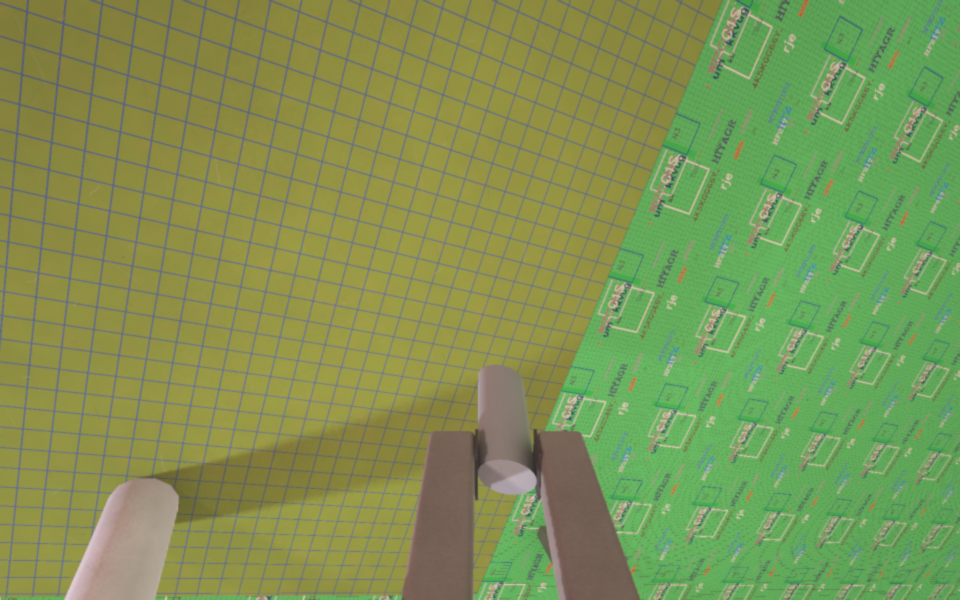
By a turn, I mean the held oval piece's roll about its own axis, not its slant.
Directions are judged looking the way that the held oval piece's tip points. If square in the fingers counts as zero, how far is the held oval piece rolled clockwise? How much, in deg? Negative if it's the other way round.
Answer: 20
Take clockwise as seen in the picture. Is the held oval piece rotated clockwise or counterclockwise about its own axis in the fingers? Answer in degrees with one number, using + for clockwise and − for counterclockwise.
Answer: 20
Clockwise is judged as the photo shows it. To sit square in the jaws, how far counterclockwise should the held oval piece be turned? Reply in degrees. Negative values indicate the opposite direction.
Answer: 20
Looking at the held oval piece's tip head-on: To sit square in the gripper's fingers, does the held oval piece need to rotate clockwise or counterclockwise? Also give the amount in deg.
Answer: Clockwise, 20 degrees
